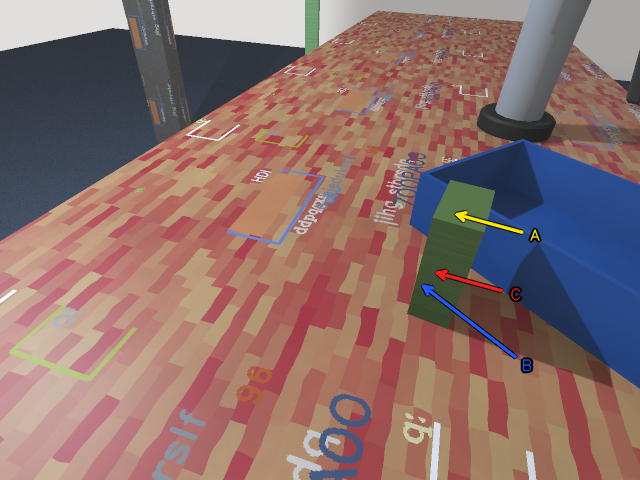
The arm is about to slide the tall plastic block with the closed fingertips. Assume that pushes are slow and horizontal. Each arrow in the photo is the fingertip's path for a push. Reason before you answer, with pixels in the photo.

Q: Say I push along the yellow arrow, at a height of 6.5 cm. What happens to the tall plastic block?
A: Center of mass: (449, 255)
Path: (521, 232) to (457, 214)
The push is 6.5 cm up, and the edge of the base is 1.3 cm past the center of mass.
Tipping takes table friction over about 0.2, and most tables have more.
Answer: It starts to tip over.
